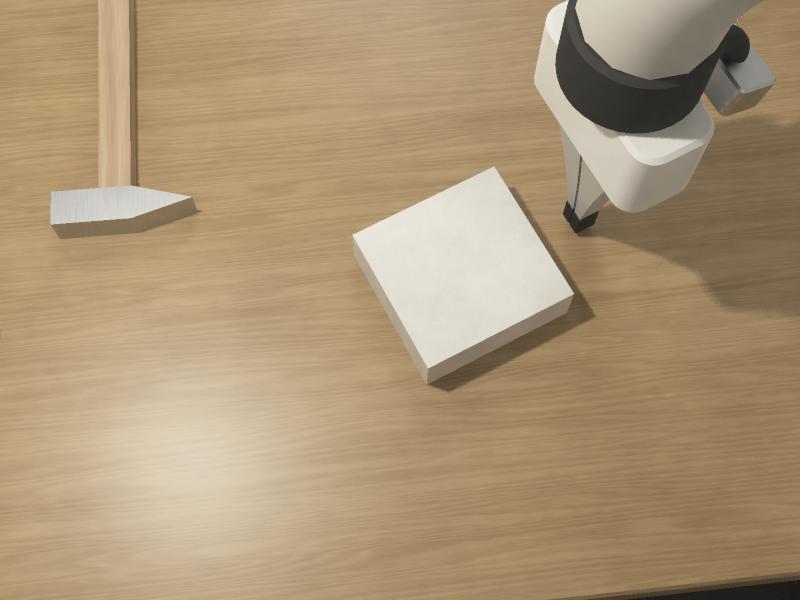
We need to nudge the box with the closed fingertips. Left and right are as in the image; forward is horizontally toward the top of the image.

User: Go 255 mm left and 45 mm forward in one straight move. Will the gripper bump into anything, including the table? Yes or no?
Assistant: Yes
